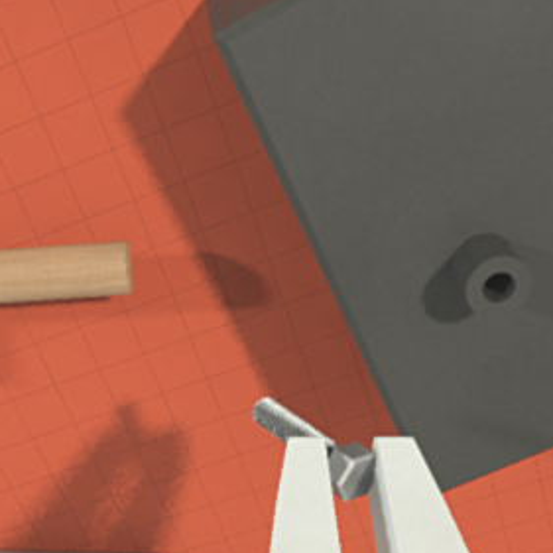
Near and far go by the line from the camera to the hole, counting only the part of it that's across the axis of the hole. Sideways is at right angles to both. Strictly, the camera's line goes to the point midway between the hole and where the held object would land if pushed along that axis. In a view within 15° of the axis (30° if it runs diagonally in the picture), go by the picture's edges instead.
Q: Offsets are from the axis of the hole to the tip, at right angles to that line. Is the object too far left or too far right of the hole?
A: left
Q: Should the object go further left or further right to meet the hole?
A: right
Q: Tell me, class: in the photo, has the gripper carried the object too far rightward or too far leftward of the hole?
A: It has carried it too far leftward.
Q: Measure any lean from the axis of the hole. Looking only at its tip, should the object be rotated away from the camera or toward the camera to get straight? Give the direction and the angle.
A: Away from the camera, 15.7°
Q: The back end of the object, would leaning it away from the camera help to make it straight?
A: No
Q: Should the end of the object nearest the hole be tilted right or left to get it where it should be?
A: right
